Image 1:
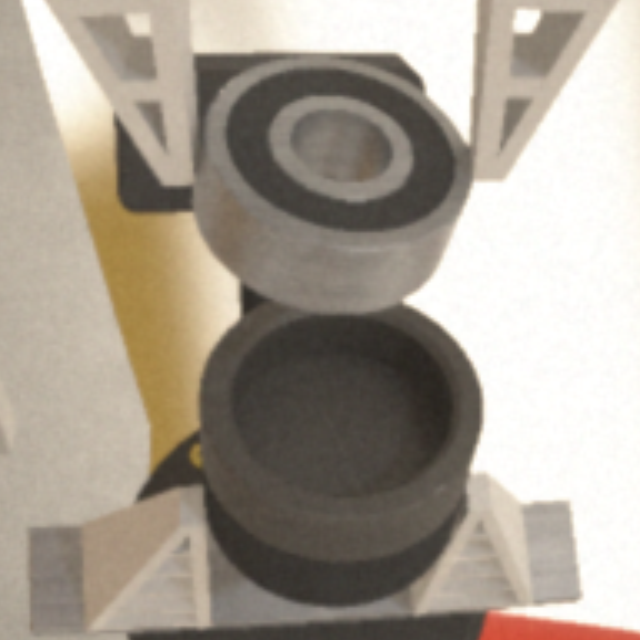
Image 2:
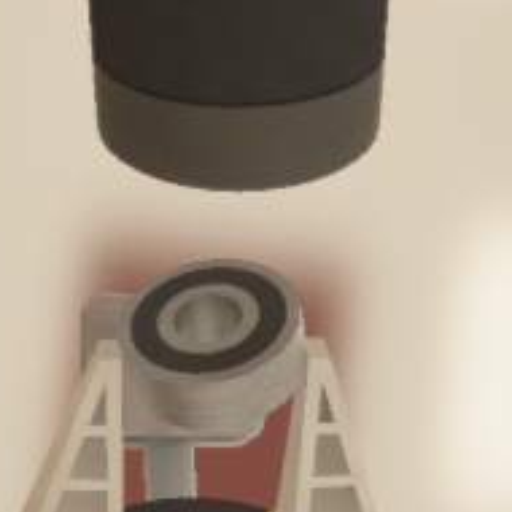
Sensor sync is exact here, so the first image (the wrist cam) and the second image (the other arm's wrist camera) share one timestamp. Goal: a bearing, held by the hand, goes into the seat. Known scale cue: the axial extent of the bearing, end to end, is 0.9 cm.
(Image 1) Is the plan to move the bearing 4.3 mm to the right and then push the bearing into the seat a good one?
No. Swing the bearing's tail end 8 degrees to the left, pivoting on its leading end. Then make that move, and push it straight in.
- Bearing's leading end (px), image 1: (322, 210)
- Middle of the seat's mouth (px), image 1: (343, 394)
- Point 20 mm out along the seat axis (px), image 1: (356, 285)
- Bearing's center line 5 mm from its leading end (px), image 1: (332, 176)
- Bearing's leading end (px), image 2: (207, 317)
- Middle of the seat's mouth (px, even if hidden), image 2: (238, 118)
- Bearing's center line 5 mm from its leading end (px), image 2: (213, 342)
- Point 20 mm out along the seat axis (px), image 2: (238, 250)
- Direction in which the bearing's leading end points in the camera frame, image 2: [-0.13, -0.86, -0.49]
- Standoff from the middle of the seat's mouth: 31.1 mm
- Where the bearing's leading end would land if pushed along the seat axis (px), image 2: (203, 121)
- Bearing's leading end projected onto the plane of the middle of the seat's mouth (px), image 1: (307, 391)
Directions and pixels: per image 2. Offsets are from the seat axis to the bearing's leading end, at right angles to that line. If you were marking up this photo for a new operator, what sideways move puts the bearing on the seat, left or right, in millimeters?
Right, 4.3 mm
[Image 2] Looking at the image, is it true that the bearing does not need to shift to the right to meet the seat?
No
